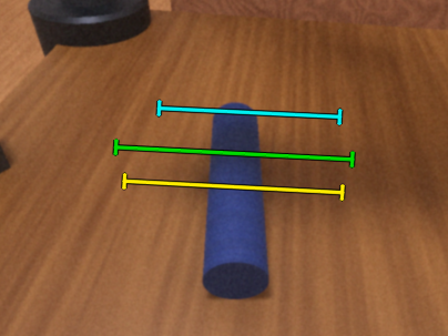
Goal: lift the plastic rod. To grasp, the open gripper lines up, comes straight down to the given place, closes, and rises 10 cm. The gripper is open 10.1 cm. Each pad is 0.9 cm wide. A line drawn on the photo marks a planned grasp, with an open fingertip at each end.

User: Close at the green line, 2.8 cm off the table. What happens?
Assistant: The fingers miss it, and close on air.
